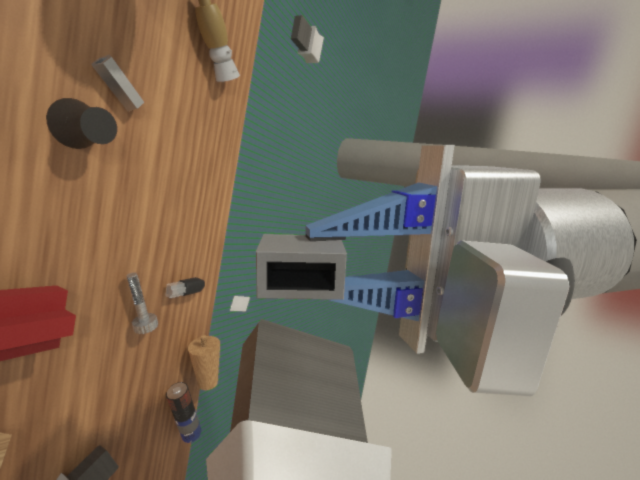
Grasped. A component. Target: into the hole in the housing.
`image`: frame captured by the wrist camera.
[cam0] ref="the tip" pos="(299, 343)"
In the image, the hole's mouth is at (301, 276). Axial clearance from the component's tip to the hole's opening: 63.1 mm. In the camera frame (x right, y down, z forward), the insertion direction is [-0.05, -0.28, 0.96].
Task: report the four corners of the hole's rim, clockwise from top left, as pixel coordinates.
(266, 261), (336, 262), (334, 290), (266, 289)
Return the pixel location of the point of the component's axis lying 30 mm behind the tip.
(301, 474)
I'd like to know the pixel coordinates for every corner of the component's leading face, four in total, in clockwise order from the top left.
(261, 318), (349, 346), (331, 364), (246, 340)
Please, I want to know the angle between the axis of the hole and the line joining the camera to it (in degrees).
22°
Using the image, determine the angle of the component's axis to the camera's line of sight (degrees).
55°
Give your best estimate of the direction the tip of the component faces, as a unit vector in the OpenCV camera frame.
[-0.06, -0.60, 0.80]
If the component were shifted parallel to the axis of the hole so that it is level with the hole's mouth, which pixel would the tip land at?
(300, 262)
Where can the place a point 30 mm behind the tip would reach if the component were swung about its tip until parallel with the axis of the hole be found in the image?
(297, 439)
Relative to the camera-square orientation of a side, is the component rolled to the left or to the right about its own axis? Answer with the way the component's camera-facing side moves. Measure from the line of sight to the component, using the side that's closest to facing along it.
right
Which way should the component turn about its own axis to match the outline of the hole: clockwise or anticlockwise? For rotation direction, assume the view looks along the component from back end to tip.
anticlockwise
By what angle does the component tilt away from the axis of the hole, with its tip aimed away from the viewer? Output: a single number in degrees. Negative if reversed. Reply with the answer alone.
-21
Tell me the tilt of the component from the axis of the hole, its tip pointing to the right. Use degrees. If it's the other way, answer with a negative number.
-2
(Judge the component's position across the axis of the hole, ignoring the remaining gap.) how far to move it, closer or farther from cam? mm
farther, 6.7 mm
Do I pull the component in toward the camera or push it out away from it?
Push it out away from the camera, 6.7 mm.
